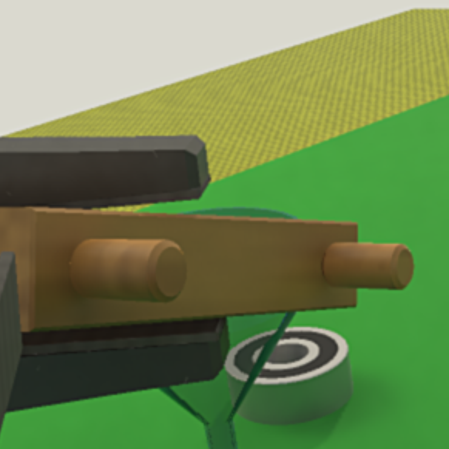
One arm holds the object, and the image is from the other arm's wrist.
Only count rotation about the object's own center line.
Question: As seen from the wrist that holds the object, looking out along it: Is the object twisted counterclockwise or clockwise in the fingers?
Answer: counterclockwise
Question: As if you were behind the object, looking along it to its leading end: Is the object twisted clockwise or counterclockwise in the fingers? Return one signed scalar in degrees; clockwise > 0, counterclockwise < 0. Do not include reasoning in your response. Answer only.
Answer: -16
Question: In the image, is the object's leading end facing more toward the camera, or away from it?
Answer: toward
